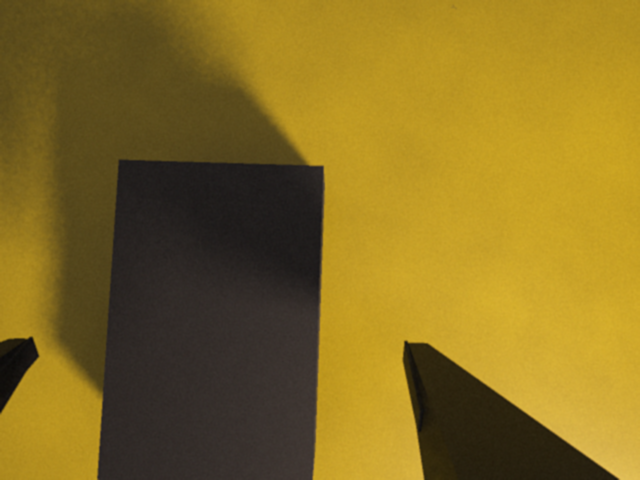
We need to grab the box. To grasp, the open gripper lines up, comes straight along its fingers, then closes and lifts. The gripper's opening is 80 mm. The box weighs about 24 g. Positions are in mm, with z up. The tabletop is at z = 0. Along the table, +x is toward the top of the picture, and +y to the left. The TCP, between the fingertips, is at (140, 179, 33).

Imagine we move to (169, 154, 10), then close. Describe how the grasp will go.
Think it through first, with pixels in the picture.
Open fingertips: (185, 225) and (480, 227)
Their height above the table: 10 mm
Way in: a finger hits the box at (161, 268).
Answer: A finger hits the box on the way in.

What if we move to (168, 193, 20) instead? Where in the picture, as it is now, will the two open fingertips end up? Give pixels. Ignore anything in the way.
(19, 225) and (337, 226)

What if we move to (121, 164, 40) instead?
(85, 448) and (487, 455)
